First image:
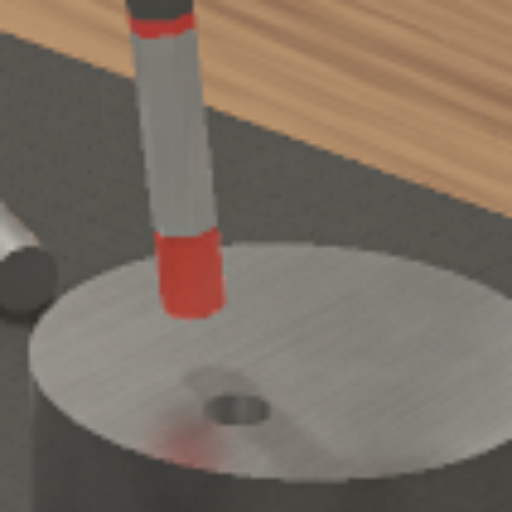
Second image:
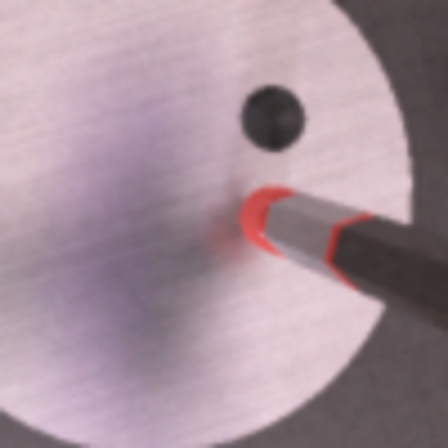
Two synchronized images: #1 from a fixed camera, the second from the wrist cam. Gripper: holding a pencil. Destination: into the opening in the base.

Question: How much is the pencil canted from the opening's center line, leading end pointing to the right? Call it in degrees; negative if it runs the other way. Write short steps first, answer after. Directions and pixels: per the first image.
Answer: Leading end at (194, 310)
30 mm back along its center line: (173, 119)
If it were straight, that would be at (197, 123)
The difference has a component of 24.9 px to the left
At about 6.82 px/mm, that's 24.9 / 6.82 = 3.7 mm
Its back end leans asin(3.7 / 30) = 7° that way, so its leading end points to the right
Answer: 7
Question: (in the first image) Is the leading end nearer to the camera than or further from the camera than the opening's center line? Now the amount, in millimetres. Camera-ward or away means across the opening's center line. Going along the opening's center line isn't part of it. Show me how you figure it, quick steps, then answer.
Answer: The first image: leading end at (194, 310), opening at (237, 409)
The second image: leading end at (269, 216), opening at (273, 118)
Let g be the gap along the axis, d the offset away from the first image's camera, and s the offset to the right in the first image
s ≈ -6.8 mm
In the first image it looks 14.9 mm out along the axis: 0.89 g + 0.45 d = 14.9
In the second image it looks -6.3 mm out along the axis: 0.22 g - 0.83 d - 0.52 s = -6.3
Solving: g = 9.5 mm, d = 14.4 mm
Answer: Further, 14.4 mm
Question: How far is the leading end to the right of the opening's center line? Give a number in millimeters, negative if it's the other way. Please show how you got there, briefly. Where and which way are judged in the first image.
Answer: Leading end at (194, 310), opening at (237, 409)
Gap along the axis ≈ 9.3 mm
Pushed straight in, it lands at (193, 365)
Its miss has a component of 45.0 px to the left
Scale that way ≈ 6.6 px/mm
Offset = 45.0 / 6.6 = 6.8 mm
Answer: -6.8
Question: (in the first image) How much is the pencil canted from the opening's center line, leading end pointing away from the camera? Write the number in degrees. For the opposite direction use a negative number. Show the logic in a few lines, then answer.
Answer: If it were straight, the pencil would be seen about 65° from end-on
It's seen about 69° from end-on
Its back end leans 69 - 65 = 4° further from the camera, so its leading end points nearer to the camera
Answer: -4
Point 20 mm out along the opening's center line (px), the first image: (240, 287)
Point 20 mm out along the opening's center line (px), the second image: (300, 106)
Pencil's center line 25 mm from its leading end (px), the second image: (317, 234)
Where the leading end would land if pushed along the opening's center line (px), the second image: (258, 217)
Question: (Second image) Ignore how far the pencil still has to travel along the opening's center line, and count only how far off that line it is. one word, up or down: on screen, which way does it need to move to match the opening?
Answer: up
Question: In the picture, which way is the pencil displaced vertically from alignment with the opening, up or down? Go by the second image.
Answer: Down
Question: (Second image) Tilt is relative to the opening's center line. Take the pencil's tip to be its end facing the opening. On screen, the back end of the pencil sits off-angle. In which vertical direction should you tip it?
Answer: Up
